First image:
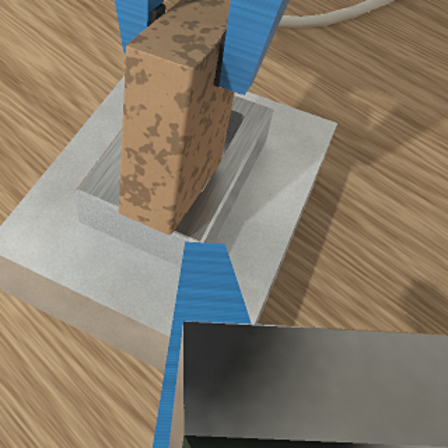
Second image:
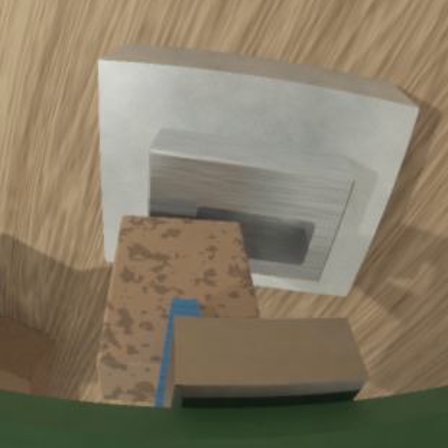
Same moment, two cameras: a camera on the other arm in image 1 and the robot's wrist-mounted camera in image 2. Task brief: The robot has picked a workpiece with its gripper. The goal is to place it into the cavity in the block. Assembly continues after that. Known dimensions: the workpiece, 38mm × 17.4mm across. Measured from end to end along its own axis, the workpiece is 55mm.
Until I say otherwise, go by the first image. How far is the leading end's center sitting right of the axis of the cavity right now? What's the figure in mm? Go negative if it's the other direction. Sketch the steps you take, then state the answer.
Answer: Leading end at (172, 185), cavity at (199, 142)
Gap along the axis ≈ 5.3 mm
Pushed straight in, it lands at (172, 195)
Its miss has a component of 22.7 px left
Scale that way ≈ 3.05 px/mm
Offset = 22.7 / 3.05 = 7.4 mm
=> -7.4
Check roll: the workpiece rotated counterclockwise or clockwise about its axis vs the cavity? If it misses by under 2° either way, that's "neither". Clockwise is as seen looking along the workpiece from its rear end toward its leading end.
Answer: neither
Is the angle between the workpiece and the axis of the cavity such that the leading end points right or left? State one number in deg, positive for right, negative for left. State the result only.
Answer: -3
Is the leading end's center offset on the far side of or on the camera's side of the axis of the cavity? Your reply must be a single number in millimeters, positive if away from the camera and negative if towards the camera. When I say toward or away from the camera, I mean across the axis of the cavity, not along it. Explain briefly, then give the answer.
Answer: The first image: leading end at (172, 185), cavity at (199, 142)
The second image: leading end at (179, 239), cavity at (253, 237)
Let g be the gap along the axis, d the offset away from the first image's camera, and s the offset to the right in the first image
s ≈ -7.4 mm
In the first image it looks -13.9 mm out along the axis: 0.66 g + 0.75 d + 0.02 s = -13.9
In the second image it looks -24.1 mm across the axis (right is positive): 0.98 d + 0.21 s = -24.1
Solving: g = 5.3 mm, d = -23.0 mm
=> -23.0
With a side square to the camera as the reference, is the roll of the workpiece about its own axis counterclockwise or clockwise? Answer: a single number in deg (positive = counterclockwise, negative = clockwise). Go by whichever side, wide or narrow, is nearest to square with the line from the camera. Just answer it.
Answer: -21
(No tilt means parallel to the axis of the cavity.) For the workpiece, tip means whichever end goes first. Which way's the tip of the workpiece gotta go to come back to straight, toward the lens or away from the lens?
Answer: Away
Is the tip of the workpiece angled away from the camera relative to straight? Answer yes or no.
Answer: no
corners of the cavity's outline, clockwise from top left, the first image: (198, 97), (246, 115), (200, 194), (147, 173)
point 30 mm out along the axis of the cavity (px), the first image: (206, 76)
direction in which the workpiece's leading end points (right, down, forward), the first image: [-0.10, 0.76, 0.64]
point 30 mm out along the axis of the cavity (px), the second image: (251, 303)
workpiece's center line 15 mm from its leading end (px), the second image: (179, 270)
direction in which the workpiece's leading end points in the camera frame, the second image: [0.00, -0.54, 0.84]
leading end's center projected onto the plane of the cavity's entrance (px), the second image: (181, 230)
